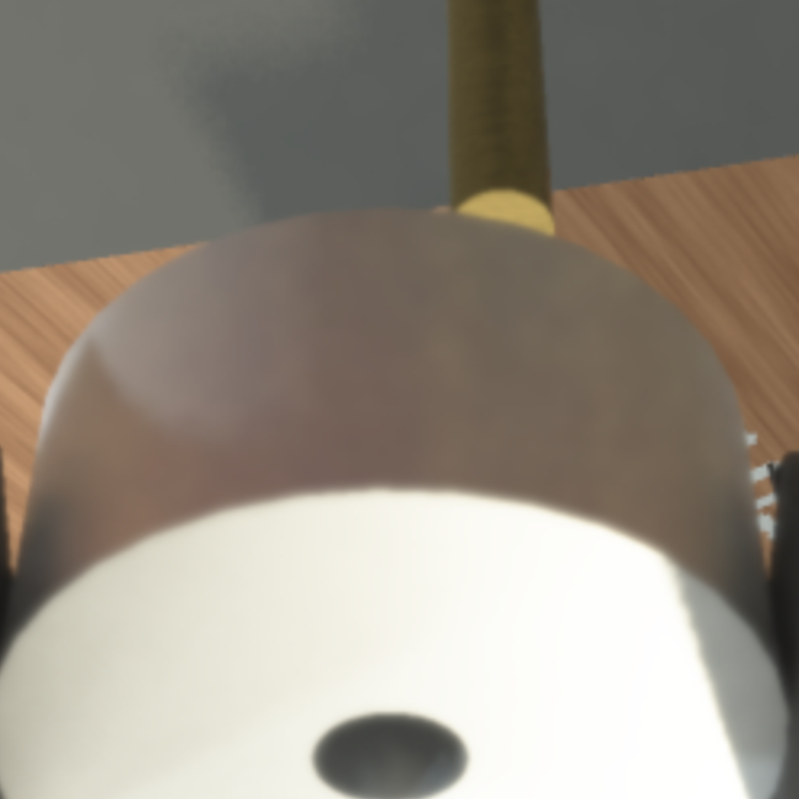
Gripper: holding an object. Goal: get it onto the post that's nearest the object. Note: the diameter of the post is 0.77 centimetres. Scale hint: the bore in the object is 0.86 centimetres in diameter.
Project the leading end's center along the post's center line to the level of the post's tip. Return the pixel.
[399, 166]
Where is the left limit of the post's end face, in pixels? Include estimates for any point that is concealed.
[449, 232]
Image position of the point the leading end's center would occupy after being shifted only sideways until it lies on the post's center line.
[513, 538]
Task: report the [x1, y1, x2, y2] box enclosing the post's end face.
[449, 191, 554, 270]
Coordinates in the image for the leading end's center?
[395, 472]
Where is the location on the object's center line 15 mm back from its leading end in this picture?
[392, 669]
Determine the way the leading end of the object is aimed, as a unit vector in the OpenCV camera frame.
[-0.03, -0.69, 0.73]
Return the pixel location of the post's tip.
[501, 231]
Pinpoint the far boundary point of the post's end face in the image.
[501, 270]
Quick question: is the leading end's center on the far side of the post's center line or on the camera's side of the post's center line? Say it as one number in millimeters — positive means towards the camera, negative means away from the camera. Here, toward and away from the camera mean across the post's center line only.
6.2
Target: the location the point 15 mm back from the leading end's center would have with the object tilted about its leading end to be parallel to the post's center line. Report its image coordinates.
[392, 669]
